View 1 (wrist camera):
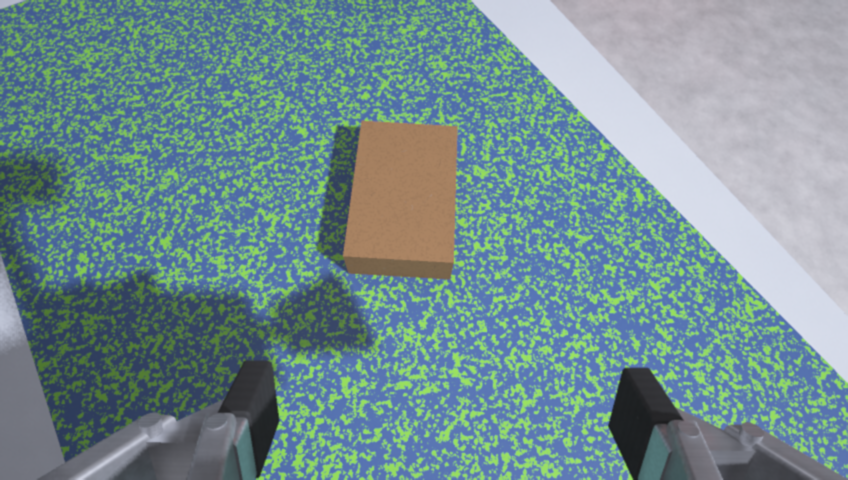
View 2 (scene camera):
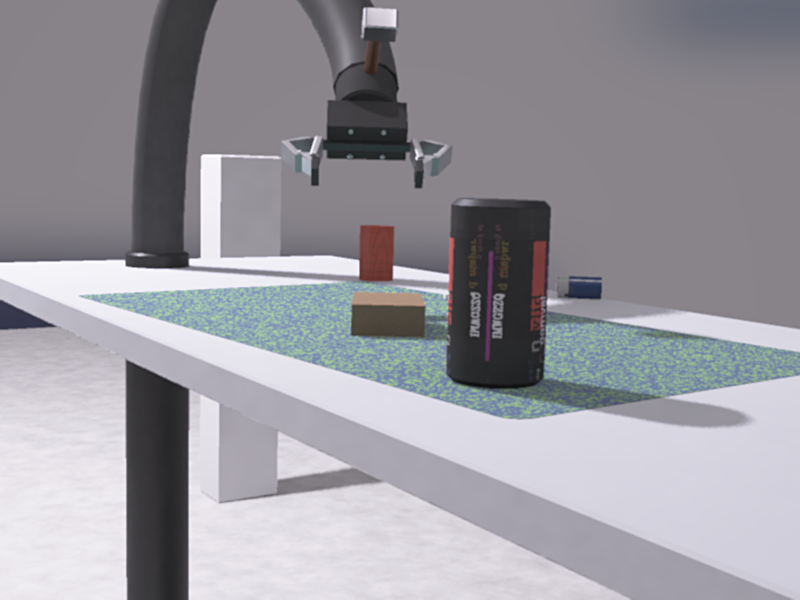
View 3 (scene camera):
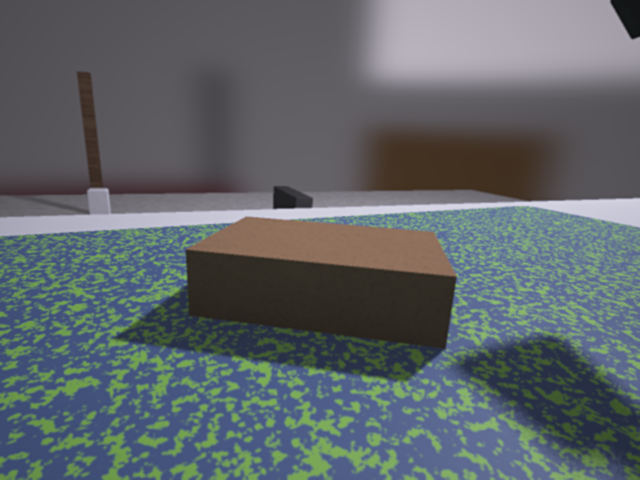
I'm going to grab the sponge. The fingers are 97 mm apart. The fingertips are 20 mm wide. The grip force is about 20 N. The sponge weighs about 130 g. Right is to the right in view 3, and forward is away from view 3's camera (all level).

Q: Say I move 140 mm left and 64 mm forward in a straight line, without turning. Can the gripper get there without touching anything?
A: Yes.
